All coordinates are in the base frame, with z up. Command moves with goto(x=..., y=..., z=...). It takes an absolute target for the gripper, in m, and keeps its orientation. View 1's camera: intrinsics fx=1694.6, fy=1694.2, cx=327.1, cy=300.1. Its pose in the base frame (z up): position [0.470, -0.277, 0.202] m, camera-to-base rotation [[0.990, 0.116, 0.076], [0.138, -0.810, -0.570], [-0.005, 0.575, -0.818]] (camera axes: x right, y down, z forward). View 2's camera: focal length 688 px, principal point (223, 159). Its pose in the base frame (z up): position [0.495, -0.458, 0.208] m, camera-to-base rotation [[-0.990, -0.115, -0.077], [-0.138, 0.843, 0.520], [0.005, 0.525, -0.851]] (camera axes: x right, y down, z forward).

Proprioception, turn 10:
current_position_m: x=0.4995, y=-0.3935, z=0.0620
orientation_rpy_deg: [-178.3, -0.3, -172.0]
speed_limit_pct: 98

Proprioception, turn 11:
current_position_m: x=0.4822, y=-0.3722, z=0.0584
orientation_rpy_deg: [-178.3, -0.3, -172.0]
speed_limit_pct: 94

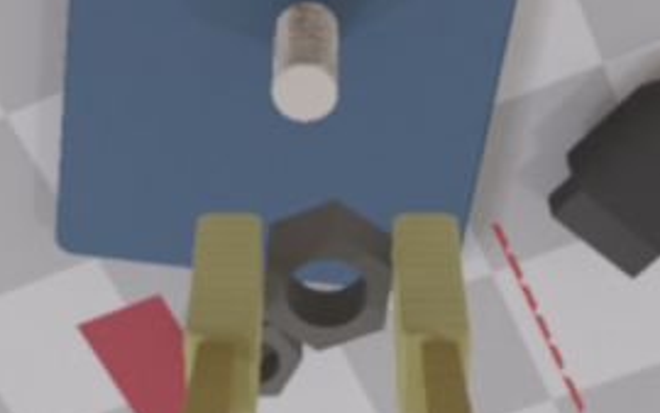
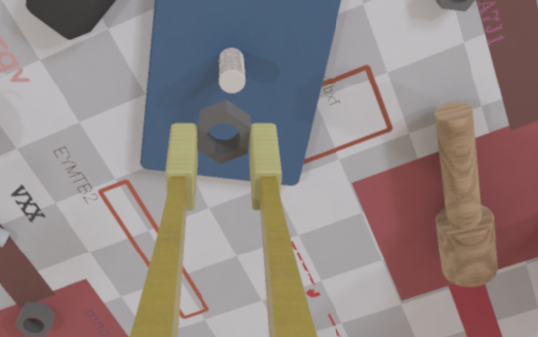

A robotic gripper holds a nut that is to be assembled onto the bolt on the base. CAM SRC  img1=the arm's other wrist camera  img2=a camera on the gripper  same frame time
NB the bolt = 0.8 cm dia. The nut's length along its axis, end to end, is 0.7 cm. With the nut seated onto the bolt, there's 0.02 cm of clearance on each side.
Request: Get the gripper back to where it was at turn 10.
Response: goto(x=0.4995, y=-0.3935, z=0.0620)

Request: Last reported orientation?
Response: [-178.3, -0.3, -172.0]
